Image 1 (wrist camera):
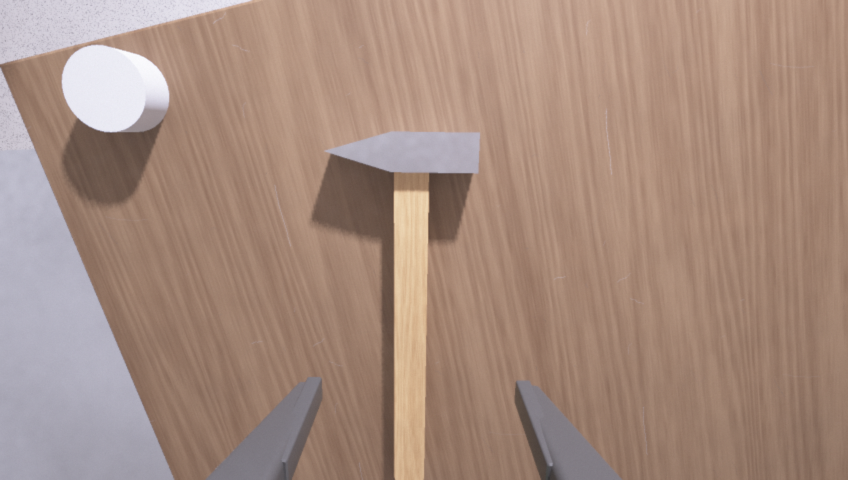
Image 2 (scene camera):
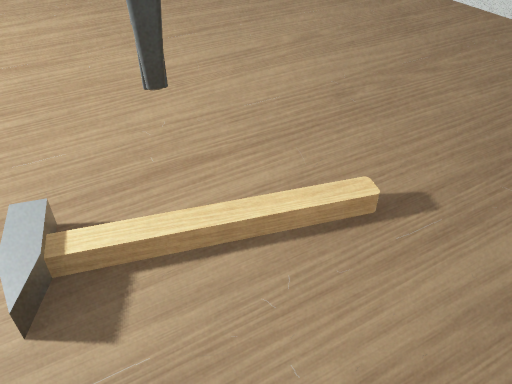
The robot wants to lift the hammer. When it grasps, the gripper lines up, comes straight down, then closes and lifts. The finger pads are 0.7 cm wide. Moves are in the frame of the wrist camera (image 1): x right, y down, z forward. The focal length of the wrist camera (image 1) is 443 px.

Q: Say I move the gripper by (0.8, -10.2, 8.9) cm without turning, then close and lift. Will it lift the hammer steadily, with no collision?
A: No.

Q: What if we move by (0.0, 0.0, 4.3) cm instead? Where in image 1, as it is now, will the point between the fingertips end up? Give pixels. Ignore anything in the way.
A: (420, 359)

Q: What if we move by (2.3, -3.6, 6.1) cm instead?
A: (464, 280)

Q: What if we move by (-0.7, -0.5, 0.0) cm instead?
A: (400, 377)

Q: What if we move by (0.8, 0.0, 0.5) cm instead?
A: (438, 385)
